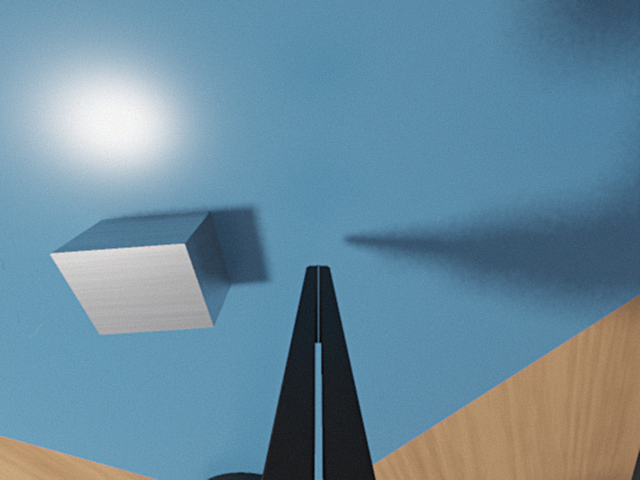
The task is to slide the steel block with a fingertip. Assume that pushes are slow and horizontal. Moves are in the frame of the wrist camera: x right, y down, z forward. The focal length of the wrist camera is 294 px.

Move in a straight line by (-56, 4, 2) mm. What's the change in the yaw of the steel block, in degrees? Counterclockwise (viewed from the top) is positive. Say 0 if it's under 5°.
0

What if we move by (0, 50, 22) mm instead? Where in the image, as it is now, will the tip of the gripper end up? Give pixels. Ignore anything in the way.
(318, 362)

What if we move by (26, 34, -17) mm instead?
(387, 361)
